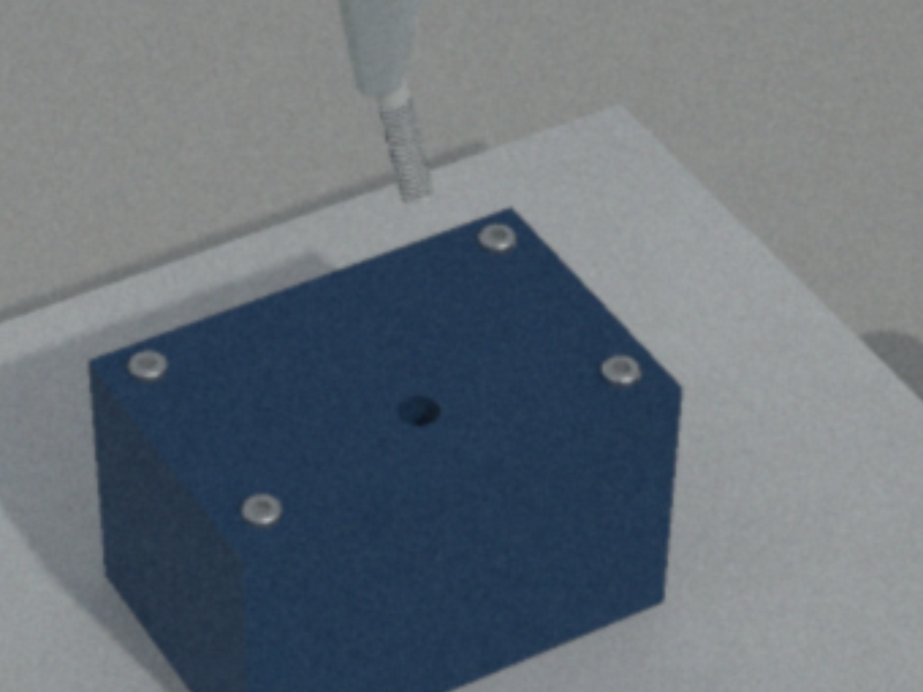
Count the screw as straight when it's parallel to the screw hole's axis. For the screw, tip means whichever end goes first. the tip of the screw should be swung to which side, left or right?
left

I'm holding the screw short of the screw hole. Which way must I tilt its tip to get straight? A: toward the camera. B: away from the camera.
B

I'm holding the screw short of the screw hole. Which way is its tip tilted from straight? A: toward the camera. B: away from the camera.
A

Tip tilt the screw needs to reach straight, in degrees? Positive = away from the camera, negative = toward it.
+6°

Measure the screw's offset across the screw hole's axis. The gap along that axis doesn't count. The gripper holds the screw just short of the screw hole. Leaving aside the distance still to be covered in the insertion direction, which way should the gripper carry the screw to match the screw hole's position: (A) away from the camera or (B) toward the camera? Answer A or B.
A
